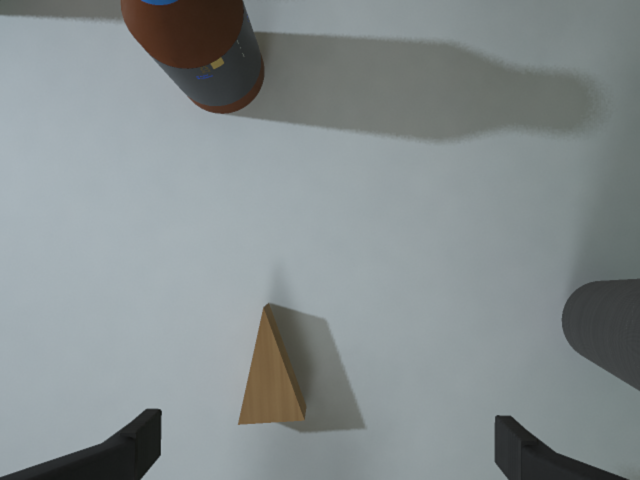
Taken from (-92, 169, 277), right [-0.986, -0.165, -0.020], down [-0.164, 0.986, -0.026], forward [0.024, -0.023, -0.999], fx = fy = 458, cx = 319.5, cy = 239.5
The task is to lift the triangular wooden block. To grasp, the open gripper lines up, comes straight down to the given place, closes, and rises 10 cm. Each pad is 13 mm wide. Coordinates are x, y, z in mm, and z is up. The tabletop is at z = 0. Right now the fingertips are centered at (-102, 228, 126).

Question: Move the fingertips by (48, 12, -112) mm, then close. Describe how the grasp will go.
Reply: It's held firmly, and lifts cleanly.
